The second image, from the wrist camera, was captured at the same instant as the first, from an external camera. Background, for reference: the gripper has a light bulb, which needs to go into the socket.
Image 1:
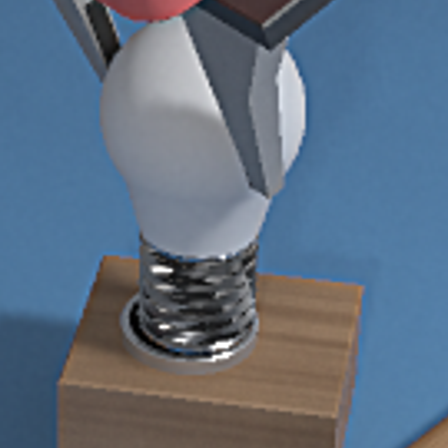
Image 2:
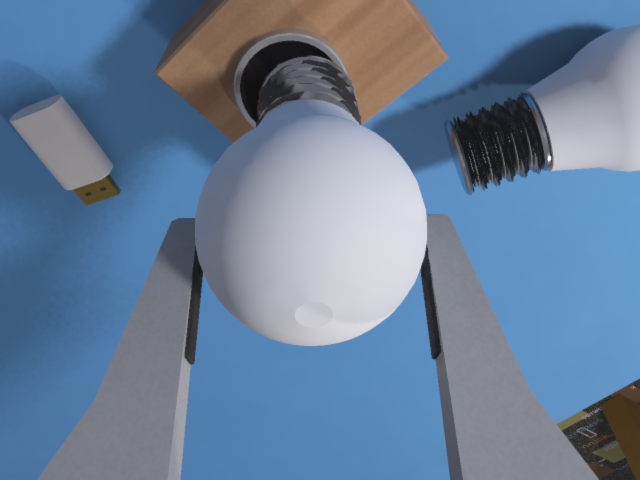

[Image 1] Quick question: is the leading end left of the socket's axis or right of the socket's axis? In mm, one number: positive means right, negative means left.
1.5
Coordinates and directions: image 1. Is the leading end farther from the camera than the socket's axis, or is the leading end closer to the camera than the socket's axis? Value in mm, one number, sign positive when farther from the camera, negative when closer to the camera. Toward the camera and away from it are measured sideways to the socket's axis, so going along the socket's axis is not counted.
-4.3
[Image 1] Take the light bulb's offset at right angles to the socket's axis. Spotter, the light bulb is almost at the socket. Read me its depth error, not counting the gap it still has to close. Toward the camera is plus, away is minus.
+4.3 mm
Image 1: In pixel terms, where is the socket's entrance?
[189, 318]
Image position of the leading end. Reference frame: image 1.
[196, 321]
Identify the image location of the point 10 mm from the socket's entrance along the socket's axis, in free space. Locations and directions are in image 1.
[190, 281]
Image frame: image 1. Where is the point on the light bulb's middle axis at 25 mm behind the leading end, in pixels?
[199, 227]
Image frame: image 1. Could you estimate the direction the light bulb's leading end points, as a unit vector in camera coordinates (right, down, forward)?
[-0.02, 0.78, 0.63]
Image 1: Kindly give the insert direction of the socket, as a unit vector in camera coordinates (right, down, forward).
[-0.02, 0.78, 0.63]
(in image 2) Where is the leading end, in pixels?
[307, 101]
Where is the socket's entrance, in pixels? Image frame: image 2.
[291, 91]
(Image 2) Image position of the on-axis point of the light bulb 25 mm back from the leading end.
[309, 150]
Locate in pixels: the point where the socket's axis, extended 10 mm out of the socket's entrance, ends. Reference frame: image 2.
[291, 109]
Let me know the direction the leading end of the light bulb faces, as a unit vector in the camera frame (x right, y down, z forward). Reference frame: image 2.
[-0.03, -0.64, 0.77]
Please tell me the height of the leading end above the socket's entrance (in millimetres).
2.4
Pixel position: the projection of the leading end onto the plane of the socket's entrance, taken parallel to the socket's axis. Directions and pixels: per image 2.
[307, 96]
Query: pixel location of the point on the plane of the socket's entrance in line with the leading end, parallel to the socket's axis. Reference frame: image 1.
[196, 330]
